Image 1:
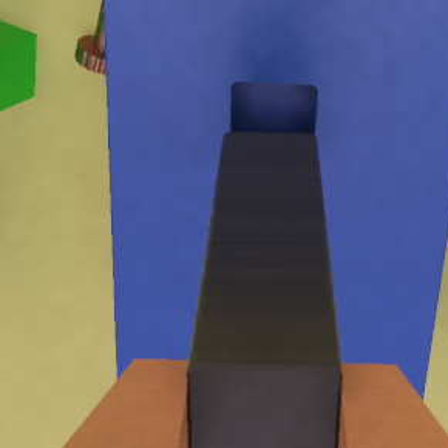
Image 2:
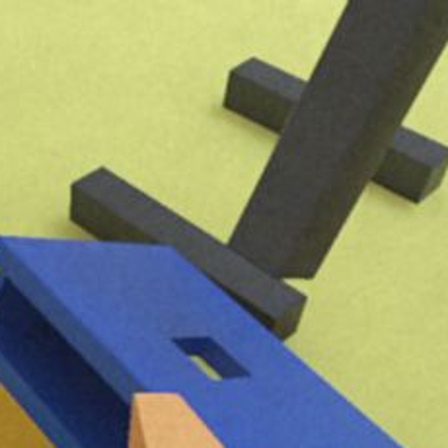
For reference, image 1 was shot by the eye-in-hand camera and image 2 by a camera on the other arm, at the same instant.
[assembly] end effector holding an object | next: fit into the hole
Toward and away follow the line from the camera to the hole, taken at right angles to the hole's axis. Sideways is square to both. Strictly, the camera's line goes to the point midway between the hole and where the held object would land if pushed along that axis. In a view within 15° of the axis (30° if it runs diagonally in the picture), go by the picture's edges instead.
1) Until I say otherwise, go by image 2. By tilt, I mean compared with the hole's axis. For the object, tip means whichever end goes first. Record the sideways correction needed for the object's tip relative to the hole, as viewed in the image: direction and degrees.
Left, 4°
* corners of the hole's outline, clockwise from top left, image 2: (168, 337), (209, 336), (253, 376), (212, 380)

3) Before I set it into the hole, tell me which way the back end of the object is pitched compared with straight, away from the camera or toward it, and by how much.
Away from the camera by 3°
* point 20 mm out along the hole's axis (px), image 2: (255, 286)
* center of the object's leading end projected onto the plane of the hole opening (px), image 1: (271, 125)
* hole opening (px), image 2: (211, 357)

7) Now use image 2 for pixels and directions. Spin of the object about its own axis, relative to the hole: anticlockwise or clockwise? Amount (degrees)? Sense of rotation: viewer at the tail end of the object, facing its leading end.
2 degrees anticlockwise

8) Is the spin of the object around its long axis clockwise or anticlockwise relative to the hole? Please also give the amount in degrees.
2 degrees anticlockwise
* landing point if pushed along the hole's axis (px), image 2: (210, 356)
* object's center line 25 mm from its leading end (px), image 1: (267, 228)
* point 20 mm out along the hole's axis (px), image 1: (270, 166)
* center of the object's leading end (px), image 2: (269, 263)
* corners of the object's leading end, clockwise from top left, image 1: (225, 133), (314, 135), (310, 221), (225, 219)
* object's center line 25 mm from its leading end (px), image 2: (327, 153)
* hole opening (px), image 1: (272, 126)
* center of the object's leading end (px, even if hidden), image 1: (269, 178)
